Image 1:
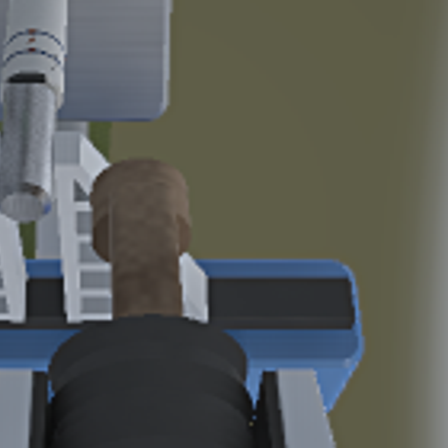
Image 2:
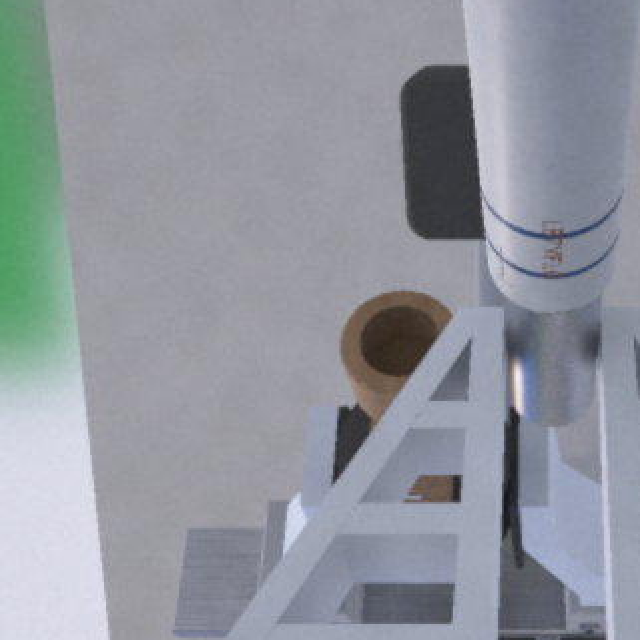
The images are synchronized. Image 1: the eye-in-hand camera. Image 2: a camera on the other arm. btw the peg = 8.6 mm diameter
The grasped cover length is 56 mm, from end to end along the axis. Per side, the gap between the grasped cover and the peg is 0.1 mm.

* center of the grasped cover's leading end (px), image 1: [138, 190]
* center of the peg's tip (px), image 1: [22, 207]
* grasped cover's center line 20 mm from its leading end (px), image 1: [144, 306]
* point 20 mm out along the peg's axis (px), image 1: [14, 316]
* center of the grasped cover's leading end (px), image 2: [399, 340]
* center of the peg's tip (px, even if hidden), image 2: [552, 393]
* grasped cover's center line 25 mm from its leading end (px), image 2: [421, 432]
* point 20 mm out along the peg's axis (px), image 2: [552, 466]
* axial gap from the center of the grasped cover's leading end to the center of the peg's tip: 5 mm
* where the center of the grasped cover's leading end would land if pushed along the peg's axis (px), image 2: [393, 317]
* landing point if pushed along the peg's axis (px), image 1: [137, 164]
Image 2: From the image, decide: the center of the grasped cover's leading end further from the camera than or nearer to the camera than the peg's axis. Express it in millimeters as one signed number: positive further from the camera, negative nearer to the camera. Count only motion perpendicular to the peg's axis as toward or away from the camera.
12
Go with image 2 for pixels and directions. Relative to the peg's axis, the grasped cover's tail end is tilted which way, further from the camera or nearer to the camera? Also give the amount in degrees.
0 deg
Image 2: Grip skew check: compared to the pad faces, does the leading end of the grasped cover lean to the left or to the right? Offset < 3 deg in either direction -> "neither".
neither
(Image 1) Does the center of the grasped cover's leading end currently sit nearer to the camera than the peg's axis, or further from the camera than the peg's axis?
nearer
